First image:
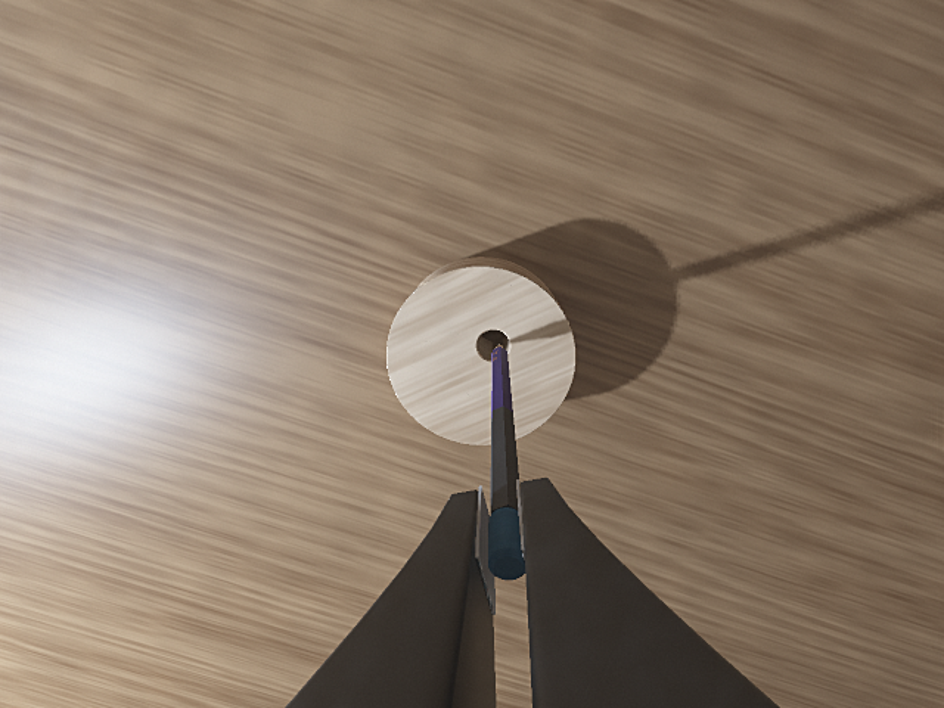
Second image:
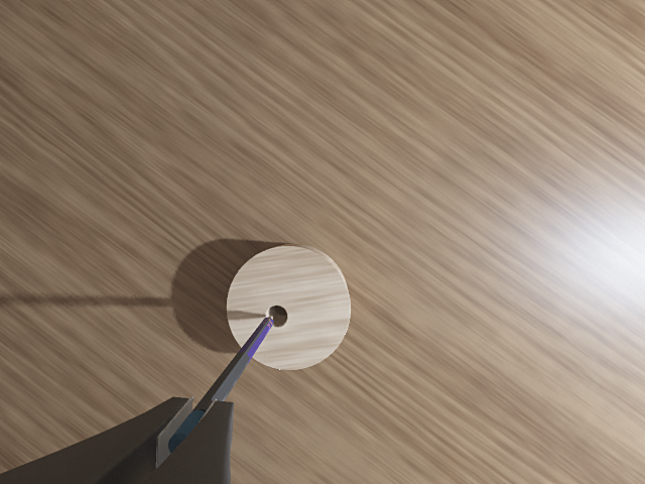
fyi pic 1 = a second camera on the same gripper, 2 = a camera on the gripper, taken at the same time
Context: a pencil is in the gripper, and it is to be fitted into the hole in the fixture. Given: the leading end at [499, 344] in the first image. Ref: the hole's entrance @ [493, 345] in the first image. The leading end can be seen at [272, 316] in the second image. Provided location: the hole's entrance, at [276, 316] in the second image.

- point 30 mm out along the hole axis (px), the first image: [493, 369]
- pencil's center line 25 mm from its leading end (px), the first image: [500, 363]
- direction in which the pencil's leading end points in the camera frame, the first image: [0.05, -0.31, 0.95]
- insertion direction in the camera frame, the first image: [0.05, -0.31, 0.95]
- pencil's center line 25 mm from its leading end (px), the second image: [264, 327]
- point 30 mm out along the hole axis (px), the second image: [267, 330]
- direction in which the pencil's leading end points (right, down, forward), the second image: [0.04, -0.03, 1.00]
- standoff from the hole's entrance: 0.2 mm
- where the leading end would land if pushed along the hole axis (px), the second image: [272, 316]
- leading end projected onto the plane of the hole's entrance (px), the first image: [499, 344]
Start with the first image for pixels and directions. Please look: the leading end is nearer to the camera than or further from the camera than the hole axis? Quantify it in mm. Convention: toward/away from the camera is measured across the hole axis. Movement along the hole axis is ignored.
0.5 mm nearer
